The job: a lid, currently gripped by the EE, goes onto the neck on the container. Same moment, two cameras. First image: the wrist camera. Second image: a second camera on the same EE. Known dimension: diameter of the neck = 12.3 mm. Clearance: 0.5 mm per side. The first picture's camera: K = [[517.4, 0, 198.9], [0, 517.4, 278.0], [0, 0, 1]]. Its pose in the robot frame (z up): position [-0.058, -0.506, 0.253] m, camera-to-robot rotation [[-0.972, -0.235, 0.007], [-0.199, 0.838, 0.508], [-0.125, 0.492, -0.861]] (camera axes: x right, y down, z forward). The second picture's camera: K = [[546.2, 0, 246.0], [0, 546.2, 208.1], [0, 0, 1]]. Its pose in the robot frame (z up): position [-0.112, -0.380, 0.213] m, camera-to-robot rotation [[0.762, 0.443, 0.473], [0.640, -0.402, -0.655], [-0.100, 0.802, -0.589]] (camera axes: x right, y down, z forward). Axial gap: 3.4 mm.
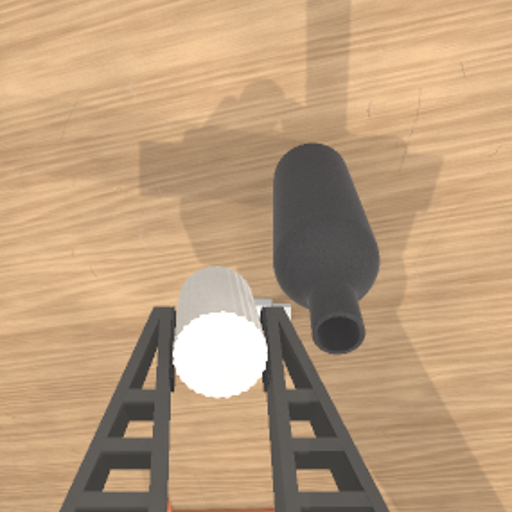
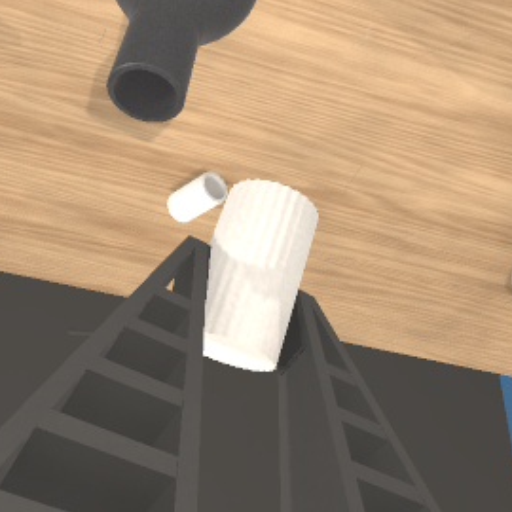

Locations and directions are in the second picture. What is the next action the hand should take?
Swing the lid's rear end 10.5 degrees right and 9.1 degrees to the near side, pivoting on its leading end. Shift the lid 24 mm left and 18 mm to the near side. Then guide it straight on.
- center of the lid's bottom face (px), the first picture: [215, 301]
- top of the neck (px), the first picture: [338, 334]
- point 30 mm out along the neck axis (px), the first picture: [355, 428]
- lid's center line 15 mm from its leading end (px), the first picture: [217, 327]
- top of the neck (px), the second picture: [145, 95]
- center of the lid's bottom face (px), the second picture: [273, 206]
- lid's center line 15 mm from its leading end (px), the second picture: [248, 279]
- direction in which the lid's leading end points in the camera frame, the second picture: [0.30, -0.83, 0.46]
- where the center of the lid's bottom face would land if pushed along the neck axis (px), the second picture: [274, 191]
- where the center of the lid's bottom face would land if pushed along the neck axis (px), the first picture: [217, 293]
